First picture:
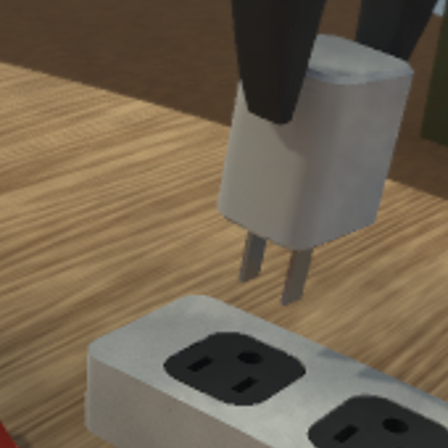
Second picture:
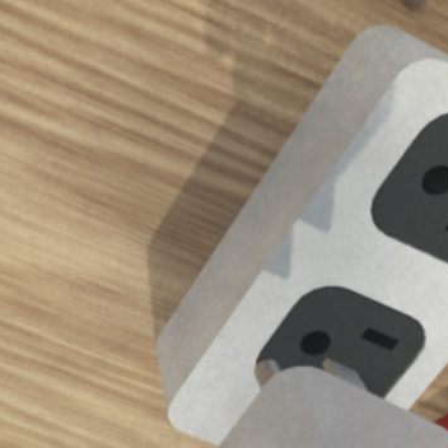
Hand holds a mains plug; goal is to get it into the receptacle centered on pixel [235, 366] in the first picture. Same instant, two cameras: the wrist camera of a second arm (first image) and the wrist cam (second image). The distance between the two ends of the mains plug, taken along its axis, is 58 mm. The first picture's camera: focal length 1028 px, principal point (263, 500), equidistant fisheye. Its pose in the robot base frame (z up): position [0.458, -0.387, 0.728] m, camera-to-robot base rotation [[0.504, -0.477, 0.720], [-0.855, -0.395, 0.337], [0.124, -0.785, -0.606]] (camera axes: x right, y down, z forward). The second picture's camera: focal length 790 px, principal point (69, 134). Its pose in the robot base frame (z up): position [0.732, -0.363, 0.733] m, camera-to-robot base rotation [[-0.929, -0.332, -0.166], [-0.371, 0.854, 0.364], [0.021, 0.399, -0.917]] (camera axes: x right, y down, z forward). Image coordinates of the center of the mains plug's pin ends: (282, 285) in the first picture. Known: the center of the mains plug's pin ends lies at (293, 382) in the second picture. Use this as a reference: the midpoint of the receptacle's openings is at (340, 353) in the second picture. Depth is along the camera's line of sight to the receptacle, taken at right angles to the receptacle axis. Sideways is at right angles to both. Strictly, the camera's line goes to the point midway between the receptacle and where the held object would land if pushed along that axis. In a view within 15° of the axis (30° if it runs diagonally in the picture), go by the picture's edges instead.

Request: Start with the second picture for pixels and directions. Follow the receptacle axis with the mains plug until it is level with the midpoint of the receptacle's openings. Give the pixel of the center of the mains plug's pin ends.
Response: (270, 326)
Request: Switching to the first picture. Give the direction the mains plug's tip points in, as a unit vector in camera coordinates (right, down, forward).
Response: [-0.18, 0.76, 0.62]
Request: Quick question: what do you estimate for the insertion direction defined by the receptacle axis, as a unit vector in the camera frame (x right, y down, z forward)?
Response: [-0.12, 0.79, 0.61]
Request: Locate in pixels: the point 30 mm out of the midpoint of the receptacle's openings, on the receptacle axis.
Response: (250, 249)
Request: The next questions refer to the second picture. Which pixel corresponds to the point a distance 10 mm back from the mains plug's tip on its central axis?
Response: (312, 421)
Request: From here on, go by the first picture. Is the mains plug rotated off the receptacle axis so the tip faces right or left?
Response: Left
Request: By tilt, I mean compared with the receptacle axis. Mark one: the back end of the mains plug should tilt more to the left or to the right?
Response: left
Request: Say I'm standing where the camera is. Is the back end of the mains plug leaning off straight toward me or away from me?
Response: Toward
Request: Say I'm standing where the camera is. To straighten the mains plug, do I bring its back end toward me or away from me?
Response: Away
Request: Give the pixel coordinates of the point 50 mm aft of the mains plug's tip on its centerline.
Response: (326, 86)
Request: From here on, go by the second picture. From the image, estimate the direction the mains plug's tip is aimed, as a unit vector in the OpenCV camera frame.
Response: [-0.04, -0.34, 0.94]
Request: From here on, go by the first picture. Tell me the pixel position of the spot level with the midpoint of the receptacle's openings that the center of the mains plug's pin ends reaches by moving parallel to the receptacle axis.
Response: (273, 343)
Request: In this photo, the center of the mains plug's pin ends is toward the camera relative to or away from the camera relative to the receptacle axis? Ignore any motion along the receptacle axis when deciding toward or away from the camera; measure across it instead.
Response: Away
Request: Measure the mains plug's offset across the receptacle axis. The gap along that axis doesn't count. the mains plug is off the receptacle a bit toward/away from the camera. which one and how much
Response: away, 13.8 mm
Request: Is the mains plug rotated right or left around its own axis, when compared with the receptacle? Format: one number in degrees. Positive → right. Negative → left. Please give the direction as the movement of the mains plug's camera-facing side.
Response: -3
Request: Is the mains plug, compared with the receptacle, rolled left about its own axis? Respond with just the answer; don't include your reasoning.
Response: Yes
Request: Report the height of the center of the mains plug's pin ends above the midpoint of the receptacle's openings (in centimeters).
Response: 1.59 cm
